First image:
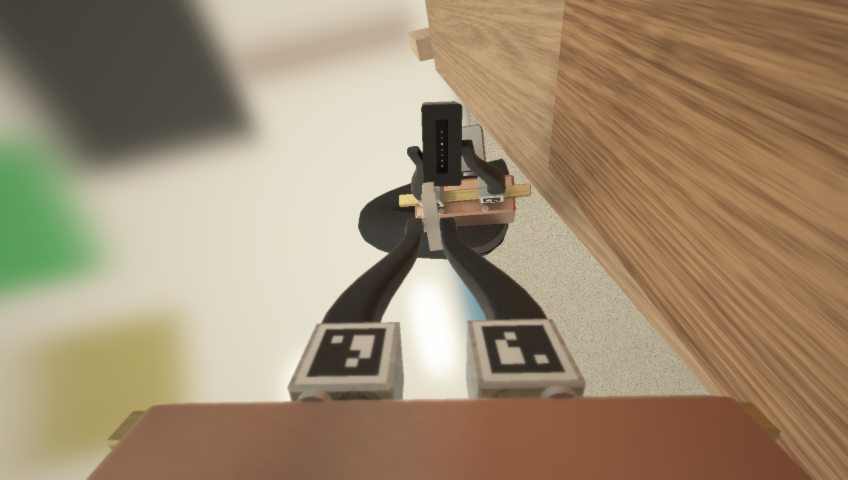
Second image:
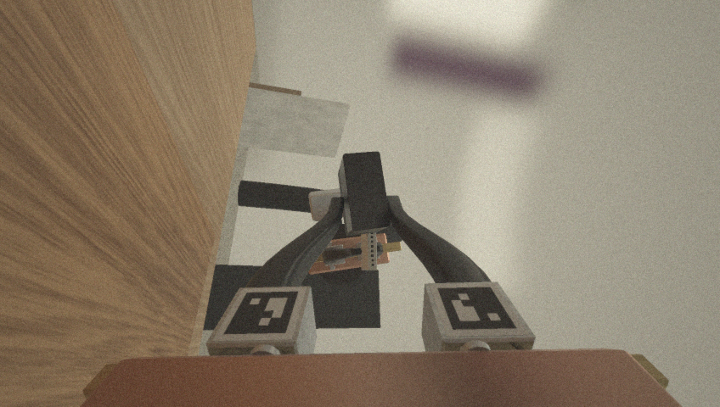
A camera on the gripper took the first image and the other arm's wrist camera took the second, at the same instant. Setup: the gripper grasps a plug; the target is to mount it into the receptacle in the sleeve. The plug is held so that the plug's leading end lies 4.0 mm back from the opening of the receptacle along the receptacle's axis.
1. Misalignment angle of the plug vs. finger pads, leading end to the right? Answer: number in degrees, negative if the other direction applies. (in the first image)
0

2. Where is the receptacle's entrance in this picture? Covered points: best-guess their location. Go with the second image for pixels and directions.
(357, 201)

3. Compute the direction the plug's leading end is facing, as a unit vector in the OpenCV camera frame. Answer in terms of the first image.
[0.01, -0.41, 0.91]

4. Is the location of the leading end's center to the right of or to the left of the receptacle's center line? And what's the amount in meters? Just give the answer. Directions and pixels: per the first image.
left, 0.004 m

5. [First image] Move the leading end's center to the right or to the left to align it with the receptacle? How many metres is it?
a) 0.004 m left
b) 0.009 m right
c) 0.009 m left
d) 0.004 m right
d

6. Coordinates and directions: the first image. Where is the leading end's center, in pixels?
(431, 206)

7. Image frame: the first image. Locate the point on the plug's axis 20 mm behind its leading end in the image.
(432, 221)

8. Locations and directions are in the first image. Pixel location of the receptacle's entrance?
(442, 147)

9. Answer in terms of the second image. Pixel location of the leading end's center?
(372, 248)

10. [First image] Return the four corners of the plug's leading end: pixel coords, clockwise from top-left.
(422, 183), (433, 181), (440, 228), (430, 229)

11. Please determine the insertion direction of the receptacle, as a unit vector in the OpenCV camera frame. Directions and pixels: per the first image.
[0.01, -0.41, 0.91]

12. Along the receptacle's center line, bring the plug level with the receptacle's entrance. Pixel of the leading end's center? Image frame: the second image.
(373, 248)

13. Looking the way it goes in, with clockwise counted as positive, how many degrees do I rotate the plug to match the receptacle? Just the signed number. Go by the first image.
+7

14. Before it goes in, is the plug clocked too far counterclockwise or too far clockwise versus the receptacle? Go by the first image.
counterclockwise

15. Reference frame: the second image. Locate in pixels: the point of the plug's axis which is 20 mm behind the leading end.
(365, 249)

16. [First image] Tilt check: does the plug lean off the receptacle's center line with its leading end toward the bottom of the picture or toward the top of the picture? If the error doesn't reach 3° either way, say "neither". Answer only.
neither

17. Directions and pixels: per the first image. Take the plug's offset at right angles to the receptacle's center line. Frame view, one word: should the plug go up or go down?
up

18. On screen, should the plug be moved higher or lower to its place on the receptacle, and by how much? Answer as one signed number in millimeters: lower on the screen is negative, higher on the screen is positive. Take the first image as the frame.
+26 mm

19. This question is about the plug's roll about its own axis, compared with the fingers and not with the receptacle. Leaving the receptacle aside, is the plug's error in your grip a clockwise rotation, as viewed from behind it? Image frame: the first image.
No

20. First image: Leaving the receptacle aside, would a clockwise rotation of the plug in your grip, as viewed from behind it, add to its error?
No

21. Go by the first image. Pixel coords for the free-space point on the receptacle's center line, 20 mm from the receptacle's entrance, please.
(444, 155)

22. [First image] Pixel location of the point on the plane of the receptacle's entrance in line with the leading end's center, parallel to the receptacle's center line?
(431, 203)

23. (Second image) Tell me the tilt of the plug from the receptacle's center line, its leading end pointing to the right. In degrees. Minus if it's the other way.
0

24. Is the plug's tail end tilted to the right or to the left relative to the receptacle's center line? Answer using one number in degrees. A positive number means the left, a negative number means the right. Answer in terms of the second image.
0
